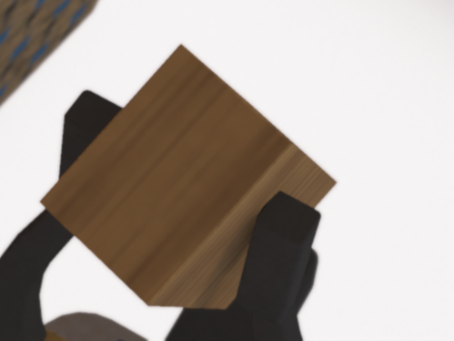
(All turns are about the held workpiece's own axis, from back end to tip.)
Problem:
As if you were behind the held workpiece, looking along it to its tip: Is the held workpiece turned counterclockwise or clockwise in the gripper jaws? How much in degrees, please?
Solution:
14° counterclockwise

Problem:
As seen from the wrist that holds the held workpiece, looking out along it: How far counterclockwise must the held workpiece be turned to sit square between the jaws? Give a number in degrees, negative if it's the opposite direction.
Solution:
-14

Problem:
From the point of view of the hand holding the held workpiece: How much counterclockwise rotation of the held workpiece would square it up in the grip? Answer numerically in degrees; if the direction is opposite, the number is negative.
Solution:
-14
